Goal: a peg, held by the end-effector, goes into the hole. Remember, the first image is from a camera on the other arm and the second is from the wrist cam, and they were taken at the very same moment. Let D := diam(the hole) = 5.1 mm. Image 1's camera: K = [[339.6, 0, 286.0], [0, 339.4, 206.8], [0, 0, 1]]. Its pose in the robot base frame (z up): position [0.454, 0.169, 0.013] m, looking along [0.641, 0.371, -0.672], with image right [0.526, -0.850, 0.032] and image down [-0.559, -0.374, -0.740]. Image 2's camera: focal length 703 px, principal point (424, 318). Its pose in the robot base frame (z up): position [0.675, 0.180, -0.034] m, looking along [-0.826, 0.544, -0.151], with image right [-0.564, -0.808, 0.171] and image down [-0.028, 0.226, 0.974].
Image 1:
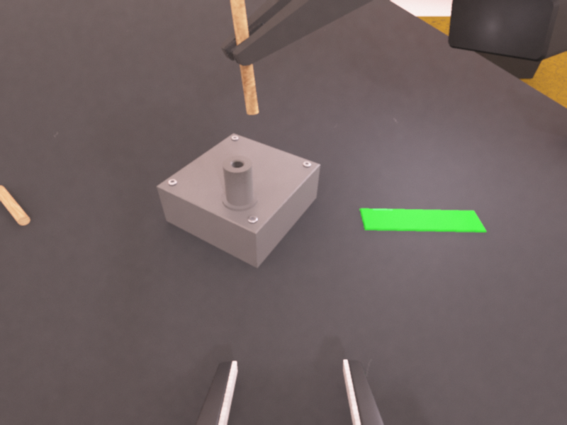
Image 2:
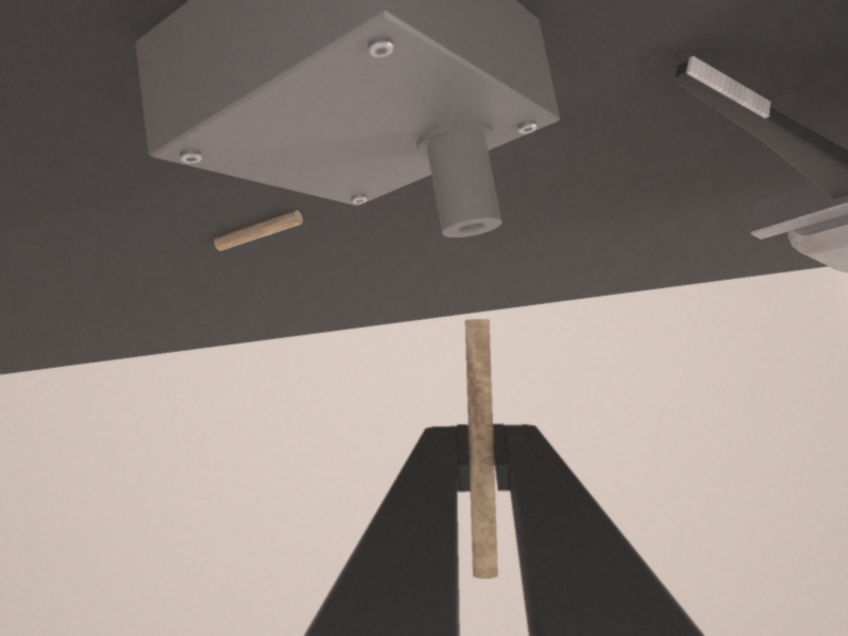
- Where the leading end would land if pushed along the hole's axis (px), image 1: (254, 155)
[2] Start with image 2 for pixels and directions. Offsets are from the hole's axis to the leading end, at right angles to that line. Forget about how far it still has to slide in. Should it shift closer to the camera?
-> No
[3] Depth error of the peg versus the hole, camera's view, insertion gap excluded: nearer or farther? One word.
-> nearer
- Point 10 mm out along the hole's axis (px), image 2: (480, 273)
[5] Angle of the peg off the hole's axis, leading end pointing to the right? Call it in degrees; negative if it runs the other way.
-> +9
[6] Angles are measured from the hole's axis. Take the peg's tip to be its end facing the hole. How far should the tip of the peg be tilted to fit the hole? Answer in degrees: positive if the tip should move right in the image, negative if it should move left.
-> -9°
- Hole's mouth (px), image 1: (237, 163)
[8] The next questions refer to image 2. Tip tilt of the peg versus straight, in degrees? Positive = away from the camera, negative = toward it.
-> -2°
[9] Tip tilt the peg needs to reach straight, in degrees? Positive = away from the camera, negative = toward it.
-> +2°
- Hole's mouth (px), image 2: (472, 228)
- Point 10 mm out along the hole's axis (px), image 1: (235, 143)
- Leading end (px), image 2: (477, 320)
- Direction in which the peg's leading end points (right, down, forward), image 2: [-0.02, -0.99, 0.10]
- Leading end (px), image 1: (252, 112)
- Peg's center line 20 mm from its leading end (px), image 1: (245, 60)
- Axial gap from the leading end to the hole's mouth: 20.7 mm
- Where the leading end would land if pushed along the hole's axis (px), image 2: (458, 218)
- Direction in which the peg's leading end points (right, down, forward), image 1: [0.08, 0.81, 0.58]
